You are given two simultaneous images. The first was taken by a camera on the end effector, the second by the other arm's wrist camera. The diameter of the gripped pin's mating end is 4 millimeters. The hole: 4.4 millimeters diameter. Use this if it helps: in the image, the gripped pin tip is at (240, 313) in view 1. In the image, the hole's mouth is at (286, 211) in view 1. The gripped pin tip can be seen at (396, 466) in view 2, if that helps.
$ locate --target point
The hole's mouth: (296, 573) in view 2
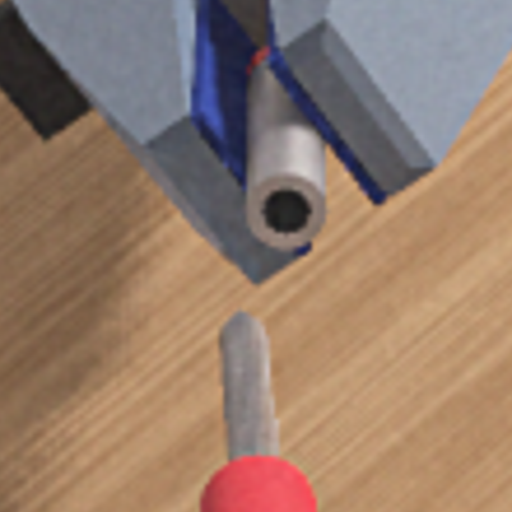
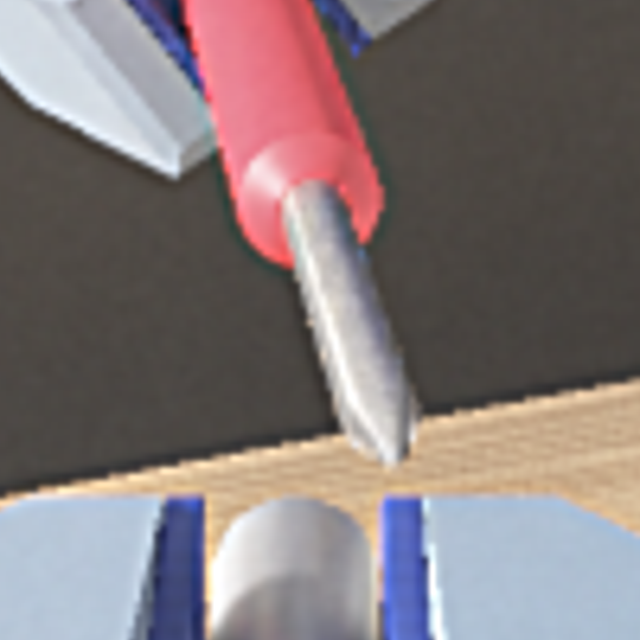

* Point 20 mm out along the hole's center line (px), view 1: (287, 314)
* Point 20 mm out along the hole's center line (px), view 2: (299, 436)
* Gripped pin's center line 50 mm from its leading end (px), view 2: (294, 152)
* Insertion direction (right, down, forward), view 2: [0.00, 0.35, -0.94]
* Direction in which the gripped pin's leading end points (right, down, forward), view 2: [0.11, 0.42, -0.90]
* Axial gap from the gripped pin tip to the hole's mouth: 14.6 mm
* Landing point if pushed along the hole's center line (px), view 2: (402, 569)
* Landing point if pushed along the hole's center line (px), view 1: (242, 238)
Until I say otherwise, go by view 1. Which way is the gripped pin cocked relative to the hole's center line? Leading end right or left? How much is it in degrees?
Left, 2°
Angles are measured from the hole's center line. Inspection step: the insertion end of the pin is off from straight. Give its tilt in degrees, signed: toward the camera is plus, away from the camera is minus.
-7°
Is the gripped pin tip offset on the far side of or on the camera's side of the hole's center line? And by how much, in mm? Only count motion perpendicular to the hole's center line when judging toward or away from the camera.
Far side, 2.7 mm
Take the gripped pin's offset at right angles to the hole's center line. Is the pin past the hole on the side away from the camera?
Yes
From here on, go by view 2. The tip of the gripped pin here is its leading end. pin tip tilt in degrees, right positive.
6
